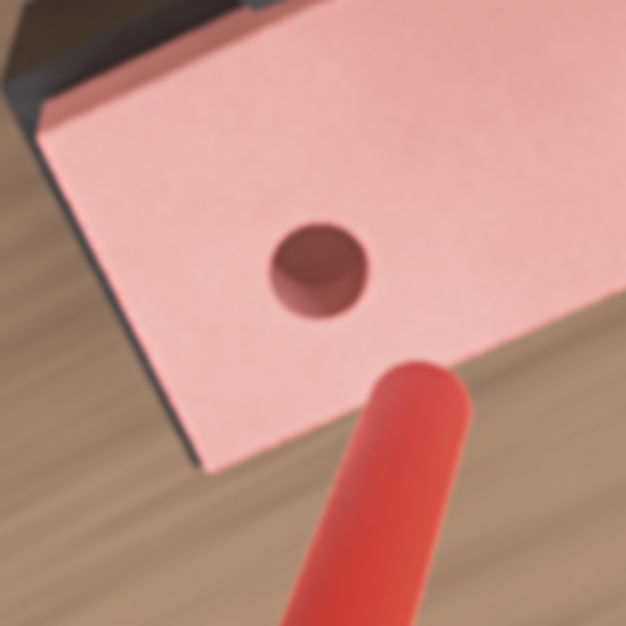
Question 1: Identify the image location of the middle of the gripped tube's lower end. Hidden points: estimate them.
(418, 409)
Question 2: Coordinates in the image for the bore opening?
(319, 271)
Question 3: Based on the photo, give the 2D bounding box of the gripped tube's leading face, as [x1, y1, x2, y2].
[367, 360, 470, 458]
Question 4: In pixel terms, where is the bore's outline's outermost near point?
(311, 222)
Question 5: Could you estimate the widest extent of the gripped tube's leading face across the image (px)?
103 px
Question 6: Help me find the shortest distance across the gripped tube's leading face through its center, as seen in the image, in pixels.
97 px
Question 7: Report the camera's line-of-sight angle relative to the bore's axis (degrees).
17 deg
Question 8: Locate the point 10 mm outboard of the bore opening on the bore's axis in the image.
(323, 307)
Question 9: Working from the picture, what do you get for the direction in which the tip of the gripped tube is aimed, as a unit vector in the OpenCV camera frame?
[0.17, -0.40, 0.90]
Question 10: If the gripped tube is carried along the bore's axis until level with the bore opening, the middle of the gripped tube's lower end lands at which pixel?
(387, 254)
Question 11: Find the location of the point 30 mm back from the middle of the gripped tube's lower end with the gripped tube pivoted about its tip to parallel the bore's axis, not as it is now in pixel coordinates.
(451, 572)
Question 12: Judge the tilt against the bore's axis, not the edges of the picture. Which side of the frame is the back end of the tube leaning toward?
Left
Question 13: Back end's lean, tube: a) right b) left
b
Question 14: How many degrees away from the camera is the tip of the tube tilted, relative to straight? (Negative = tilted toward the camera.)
3°
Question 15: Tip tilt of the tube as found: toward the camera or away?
As found, the tip is tilted 3° away from the camera.
